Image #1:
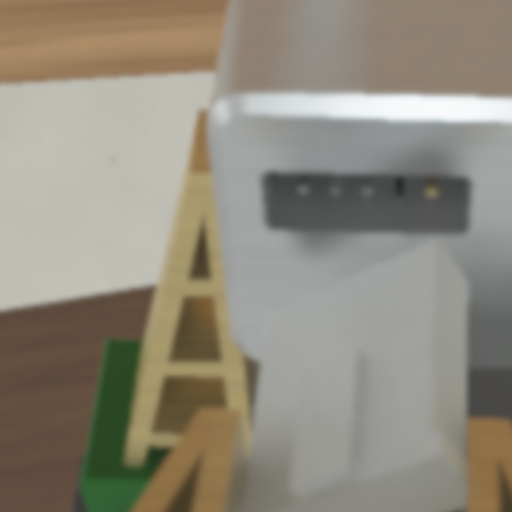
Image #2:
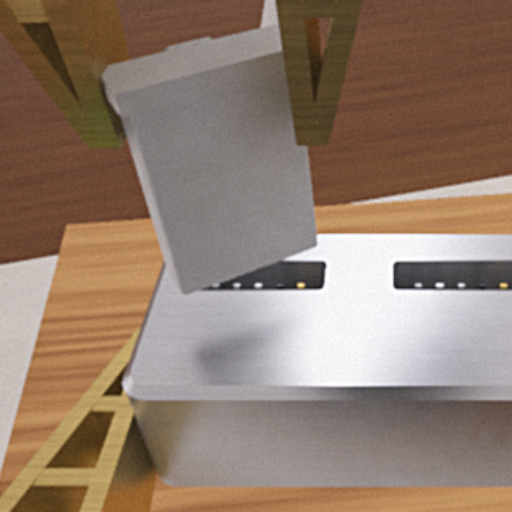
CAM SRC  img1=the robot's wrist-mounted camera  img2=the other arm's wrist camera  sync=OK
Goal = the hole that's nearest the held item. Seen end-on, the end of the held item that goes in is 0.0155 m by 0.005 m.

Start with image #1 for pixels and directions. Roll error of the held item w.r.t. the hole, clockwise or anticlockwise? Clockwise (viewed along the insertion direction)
anticlockwise
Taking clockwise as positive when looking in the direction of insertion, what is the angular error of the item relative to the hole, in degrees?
-31.3°
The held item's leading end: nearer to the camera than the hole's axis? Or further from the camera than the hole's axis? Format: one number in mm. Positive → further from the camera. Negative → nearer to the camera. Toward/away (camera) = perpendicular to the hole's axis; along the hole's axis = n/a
4.4
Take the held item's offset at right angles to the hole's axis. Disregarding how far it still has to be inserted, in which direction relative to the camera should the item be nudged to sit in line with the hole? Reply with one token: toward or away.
toward
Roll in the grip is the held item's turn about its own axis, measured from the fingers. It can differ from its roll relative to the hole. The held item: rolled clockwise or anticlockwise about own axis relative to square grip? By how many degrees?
31.3° anticlockwise
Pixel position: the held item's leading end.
[365, 296]
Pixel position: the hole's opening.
[366, 203]
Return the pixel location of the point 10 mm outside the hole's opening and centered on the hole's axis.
[362, 292]
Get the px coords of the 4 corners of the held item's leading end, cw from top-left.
[265, 310], [437, 235], [469, 281], [300, 351]
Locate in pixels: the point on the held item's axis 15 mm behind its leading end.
[355, 441]
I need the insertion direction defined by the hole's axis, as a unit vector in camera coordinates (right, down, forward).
[0.02, -0.80, 0.59]
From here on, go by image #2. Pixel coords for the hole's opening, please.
[256, 275]
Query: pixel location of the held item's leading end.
[244, 259]
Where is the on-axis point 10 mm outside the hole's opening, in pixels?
[243, 201]
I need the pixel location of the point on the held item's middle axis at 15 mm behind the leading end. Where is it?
[217, 129]
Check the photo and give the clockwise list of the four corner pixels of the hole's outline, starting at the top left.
[191, 259], [327, 259], [324, 290], [182, 290]
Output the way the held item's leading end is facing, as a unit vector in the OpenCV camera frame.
[0.02, 0.68, 0.73]
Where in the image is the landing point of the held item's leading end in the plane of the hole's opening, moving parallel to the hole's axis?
[252, 299]
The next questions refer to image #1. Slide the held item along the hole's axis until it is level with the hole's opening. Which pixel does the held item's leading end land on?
[368, 248]
